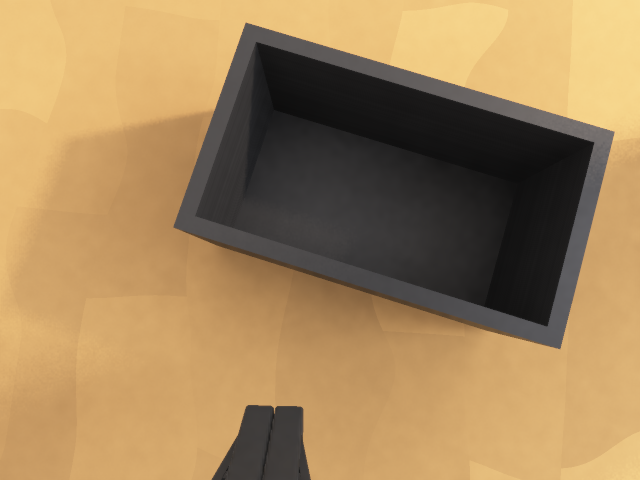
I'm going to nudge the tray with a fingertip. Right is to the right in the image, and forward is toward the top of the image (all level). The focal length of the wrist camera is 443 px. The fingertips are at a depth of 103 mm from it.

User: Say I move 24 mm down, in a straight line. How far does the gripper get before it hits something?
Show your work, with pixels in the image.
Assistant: Path of the gripper's tip: [274, 436] to [283, 408]
Height above the table: 39 mm to 14 mm
Nothing is in the way.
Answer: All the way
